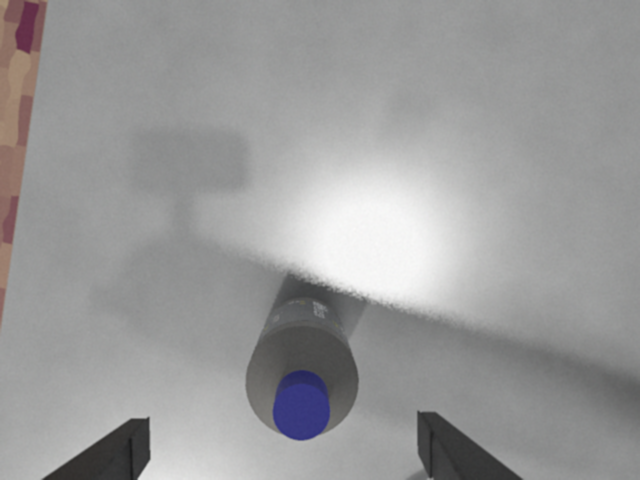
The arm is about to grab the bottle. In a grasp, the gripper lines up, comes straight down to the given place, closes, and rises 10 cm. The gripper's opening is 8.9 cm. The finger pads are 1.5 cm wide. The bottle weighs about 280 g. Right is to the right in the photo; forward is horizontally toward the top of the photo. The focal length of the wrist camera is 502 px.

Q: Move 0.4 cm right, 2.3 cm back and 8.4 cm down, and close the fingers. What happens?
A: It's held firmly, and lifts cleanly.

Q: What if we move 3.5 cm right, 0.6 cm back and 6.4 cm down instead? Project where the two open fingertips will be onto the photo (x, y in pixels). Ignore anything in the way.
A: [269, 389] and [460, 385]

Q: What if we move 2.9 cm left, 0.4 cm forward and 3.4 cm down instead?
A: [102, 392] and [326, 388]
